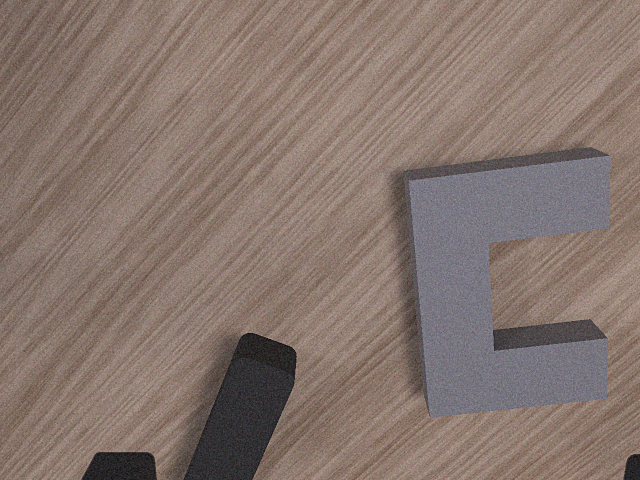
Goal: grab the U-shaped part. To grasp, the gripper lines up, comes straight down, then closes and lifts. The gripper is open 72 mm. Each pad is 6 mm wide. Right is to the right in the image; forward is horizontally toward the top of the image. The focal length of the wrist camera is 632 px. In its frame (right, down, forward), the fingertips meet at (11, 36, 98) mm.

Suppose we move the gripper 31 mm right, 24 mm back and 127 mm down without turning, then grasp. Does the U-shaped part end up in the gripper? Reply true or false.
true

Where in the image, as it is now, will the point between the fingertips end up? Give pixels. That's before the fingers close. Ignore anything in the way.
(438, 292)

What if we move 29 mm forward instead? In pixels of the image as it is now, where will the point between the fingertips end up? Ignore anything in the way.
(396, 305)
